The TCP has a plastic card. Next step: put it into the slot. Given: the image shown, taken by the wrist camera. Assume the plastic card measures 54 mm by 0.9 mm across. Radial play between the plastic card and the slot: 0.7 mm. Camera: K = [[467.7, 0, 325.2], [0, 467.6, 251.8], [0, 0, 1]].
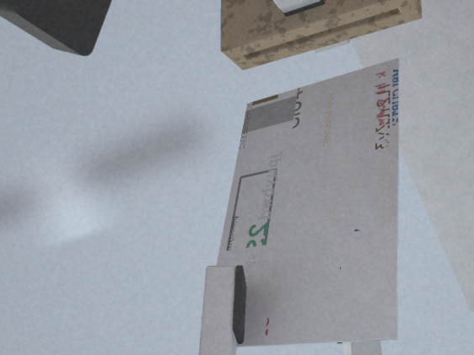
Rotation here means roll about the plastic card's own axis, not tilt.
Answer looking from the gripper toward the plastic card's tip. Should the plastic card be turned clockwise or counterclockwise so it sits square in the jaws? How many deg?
clockwise, 30 deg
